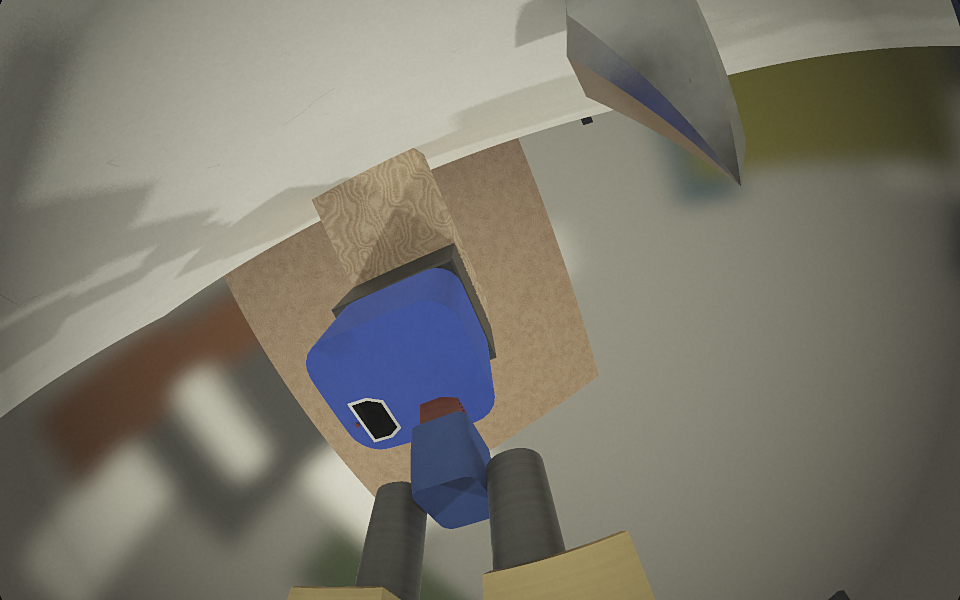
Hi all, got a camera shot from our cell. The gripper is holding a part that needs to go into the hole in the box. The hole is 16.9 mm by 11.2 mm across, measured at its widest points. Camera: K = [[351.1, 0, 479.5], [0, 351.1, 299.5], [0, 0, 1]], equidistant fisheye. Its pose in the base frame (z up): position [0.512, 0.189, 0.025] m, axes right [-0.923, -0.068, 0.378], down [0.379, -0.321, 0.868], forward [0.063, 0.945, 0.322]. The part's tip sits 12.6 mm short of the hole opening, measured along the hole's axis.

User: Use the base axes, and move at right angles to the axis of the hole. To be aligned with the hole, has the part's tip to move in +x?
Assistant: yes
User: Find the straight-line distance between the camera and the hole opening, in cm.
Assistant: 12.9 cm
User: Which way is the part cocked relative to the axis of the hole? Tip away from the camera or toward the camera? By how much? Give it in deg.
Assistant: toward, 2.2°
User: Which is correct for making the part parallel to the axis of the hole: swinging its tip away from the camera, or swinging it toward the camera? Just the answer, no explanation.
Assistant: away
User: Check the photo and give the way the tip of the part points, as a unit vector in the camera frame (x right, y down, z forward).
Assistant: [-0.13, -0.39, 0.91]
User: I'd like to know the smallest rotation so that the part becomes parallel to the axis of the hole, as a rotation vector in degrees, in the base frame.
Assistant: [5, 0, 4]
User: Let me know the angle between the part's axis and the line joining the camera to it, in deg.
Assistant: 42.0°
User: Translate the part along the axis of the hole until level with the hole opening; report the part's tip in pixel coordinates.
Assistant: (450, 393)
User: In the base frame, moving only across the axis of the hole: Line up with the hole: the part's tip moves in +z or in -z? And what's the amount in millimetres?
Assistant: +z, 0.8 mm
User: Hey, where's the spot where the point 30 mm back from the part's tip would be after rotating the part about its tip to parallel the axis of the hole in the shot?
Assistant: (445, 493)
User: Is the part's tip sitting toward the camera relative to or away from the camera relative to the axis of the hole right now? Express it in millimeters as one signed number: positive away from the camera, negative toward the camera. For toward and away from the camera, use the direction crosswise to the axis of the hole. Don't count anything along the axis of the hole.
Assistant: -18.4
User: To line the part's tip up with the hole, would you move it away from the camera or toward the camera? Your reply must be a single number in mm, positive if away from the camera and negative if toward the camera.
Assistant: 18.4
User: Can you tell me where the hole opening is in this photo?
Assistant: (376, 419)
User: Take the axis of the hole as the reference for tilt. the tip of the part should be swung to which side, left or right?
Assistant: right
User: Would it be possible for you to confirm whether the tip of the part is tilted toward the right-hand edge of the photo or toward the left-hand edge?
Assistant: It is tilted toward the left-hand edge.
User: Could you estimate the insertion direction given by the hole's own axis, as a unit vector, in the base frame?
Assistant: [-0.03, 1.00, 0.00]
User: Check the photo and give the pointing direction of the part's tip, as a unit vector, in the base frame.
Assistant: [0.03, 0.99, -0.09]
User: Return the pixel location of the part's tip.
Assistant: (448, 416)
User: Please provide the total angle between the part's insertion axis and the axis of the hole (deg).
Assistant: 6.5°
